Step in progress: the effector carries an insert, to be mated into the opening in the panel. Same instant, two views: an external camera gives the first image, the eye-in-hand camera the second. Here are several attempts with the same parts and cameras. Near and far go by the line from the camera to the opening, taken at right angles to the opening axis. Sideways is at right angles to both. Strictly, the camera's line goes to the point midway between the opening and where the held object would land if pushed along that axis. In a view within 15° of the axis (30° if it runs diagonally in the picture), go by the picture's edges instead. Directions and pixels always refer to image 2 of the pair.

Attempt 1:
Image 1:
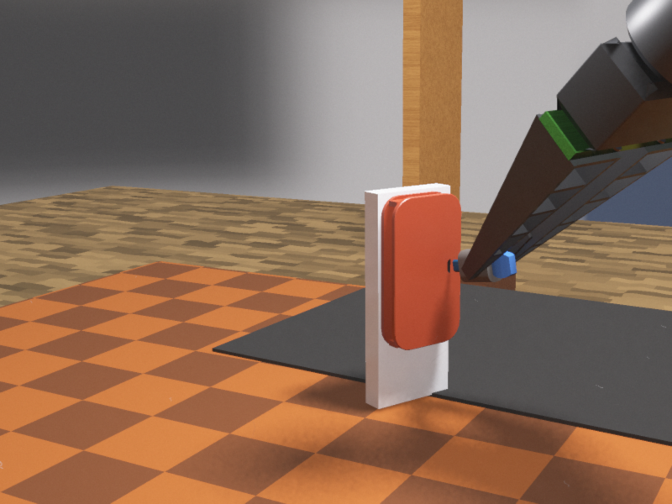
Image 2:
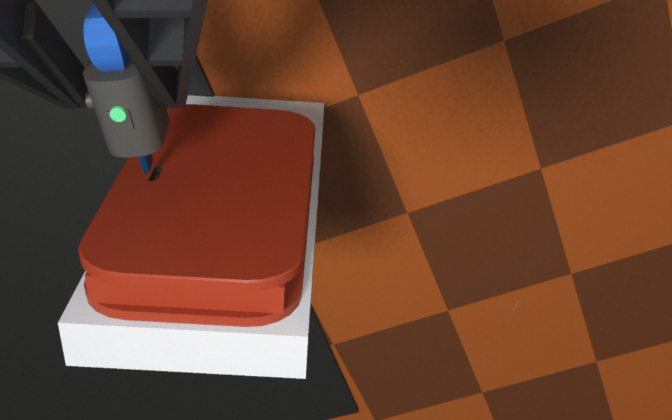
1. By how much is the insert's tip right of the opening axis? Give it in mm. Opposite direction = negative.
-1.5

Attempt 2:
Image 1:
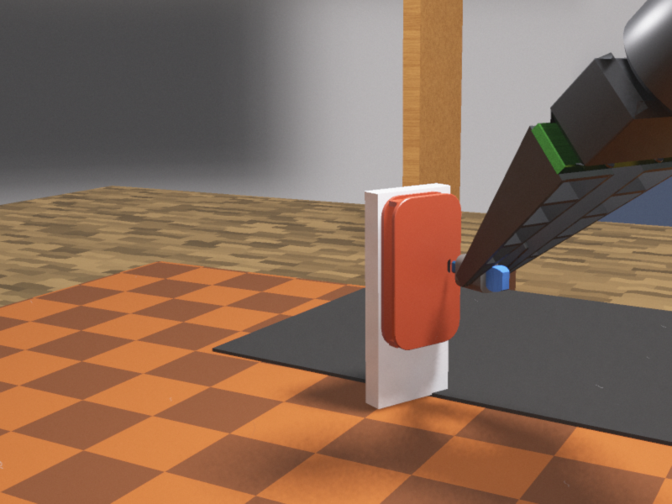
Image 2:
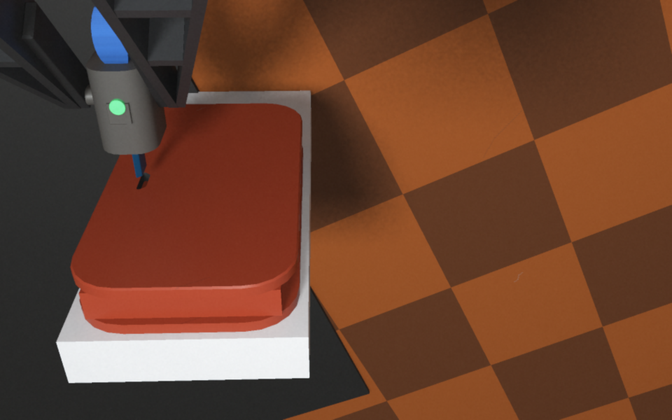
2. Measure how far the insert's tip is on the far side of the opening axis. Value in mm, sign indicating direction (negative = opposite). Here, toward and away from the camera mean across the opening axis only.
0.0
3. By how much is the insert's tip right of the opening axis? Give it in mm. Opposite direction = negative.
0.0

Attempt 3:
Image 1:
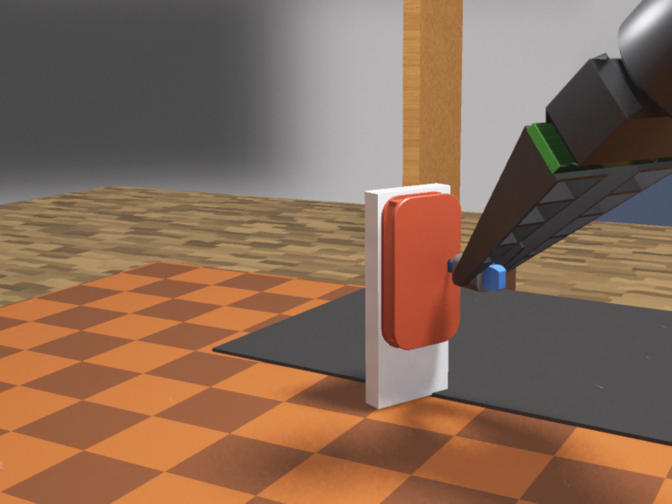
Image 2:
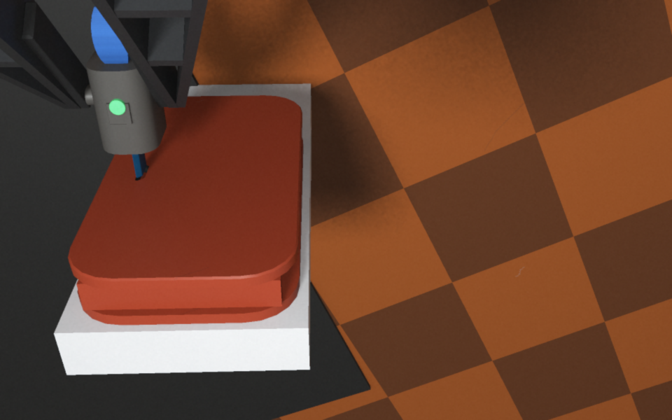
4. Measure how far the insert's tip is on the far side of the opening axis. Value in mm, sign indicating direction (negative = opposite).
0.0
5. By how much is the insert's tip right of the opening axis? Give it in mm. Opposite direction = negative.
0.0

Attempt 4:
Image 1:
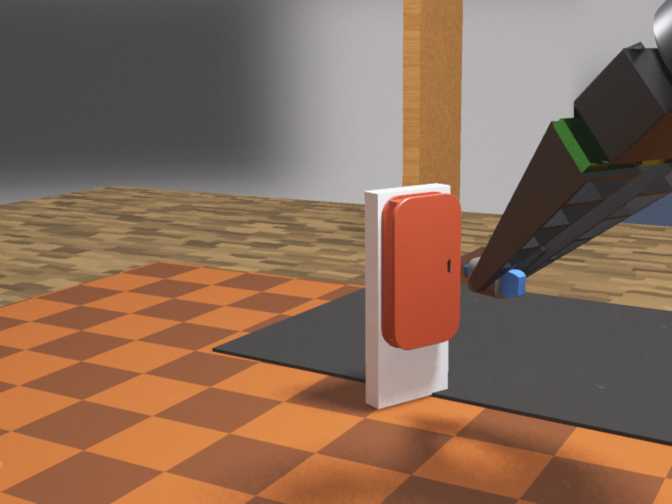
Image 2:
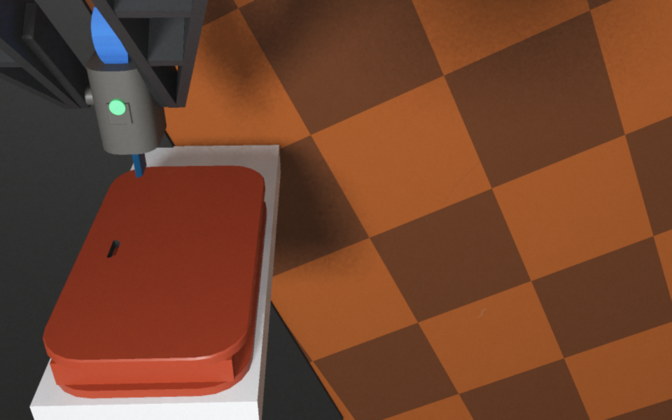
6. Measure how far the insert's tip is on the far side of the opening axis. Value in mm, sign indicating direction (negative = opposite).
-7.3
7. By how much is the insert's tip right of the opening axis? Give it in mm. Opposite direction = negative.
10.6

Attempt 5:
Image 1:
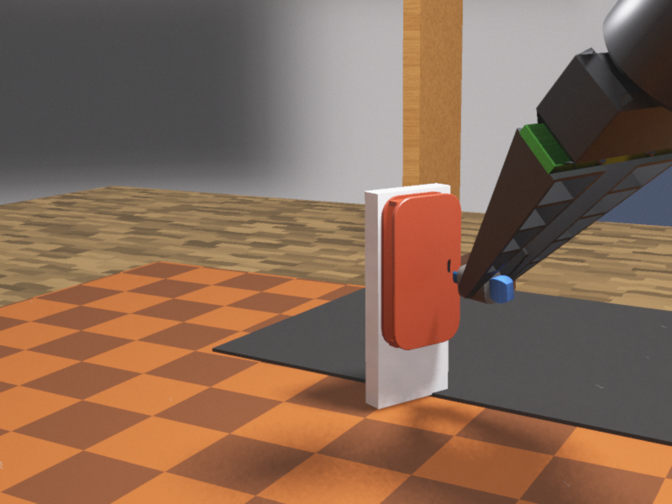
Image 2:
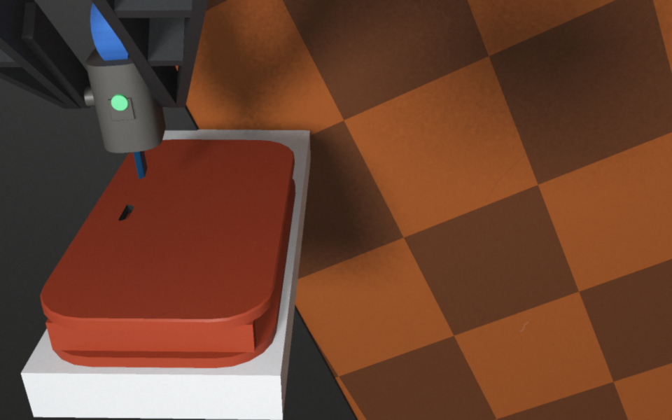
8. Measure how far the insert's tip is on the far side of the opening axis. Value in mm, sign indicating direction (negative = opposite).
2.7
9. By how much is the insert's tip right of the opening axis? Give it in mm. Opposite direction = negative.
5.4

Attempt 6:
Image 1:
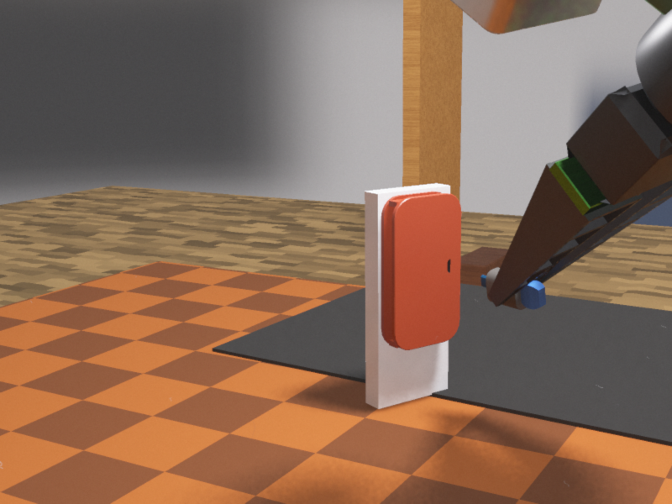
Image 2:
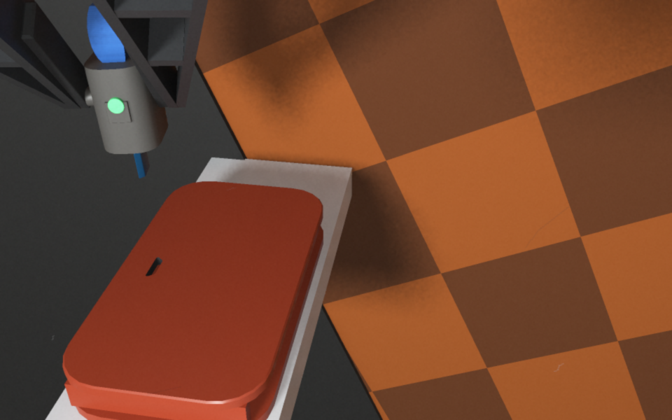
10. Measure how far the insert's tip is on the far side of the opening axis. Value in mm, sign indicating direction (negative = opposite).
3.1
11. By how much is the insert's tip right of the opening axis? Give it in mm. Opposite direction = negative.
1.8
